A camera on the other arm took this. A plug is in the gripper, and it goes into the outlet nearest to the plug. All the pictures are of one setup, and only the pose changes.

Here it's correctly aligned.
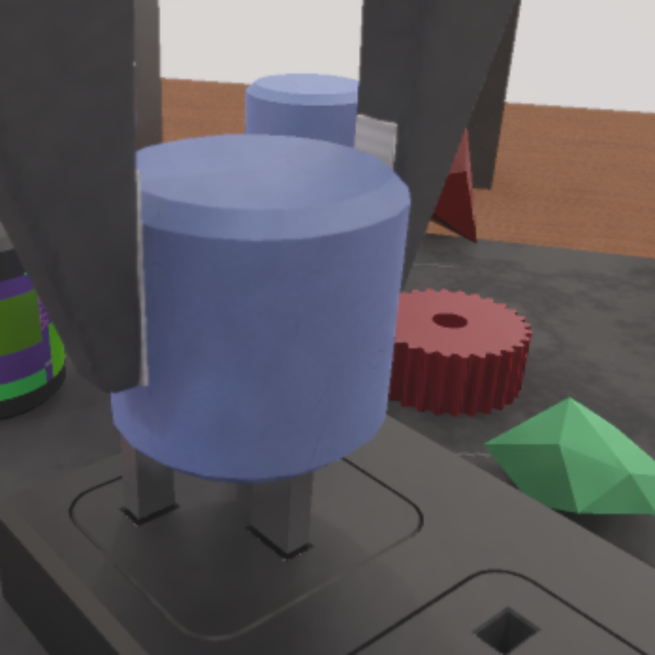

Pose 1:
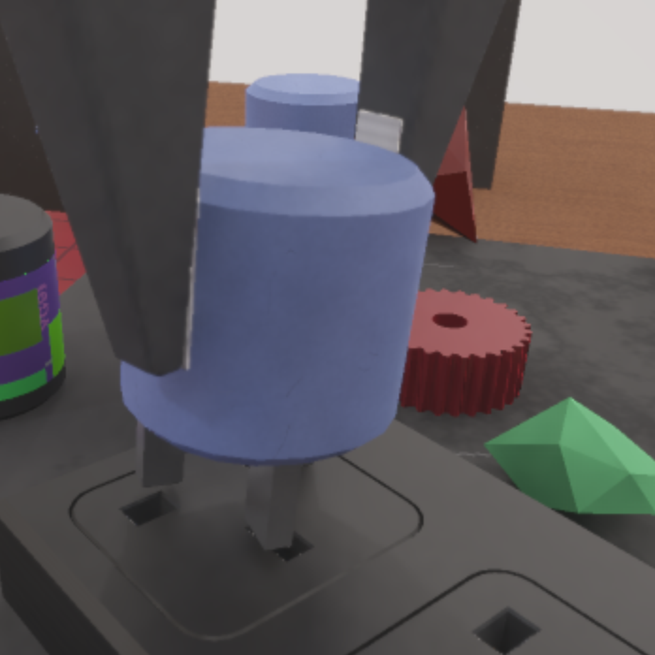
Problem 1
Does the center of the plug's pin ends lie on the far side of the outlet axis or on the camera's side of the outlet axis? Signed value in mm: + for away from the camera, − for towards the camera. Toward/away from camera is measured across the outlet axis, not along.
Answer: -0.1
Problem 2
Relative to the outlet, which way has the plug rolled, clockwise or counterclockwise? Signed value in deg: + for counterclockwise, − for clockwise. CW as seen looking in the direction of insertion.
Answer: -18
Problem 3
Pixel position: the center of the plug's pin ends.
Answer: [248, 504]
